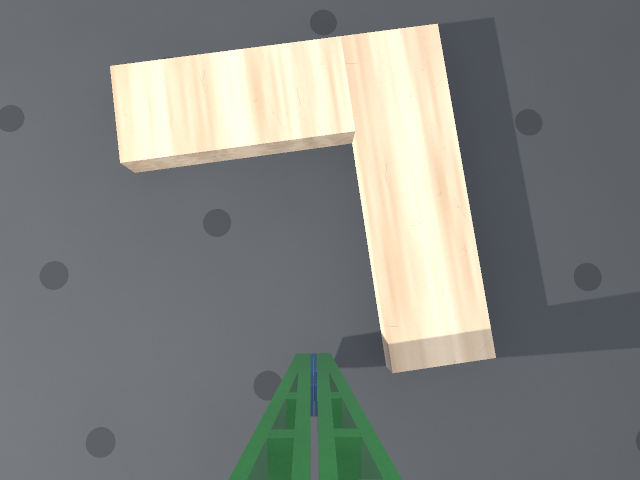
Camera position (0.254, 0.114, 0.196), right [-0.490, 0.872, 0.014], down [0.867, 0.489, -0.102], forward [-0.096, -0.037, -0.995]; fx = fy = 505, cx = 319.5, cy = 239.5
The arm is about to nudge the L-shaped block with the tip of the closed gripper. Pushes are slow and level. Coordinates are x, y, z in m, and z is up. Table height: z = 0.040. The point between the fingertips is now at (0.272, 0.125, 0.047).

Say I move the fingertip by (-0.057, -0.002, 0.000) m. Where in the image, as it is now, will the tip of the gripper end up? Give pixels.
(400, 193)

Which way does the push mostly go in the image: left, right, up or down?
up

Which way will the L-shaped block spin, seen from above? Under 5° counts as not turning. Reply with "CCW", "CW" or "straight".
CCW

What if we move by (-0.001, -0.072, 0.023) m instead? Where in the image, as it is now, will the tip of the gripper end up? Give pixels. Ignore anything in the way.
(62, 233)
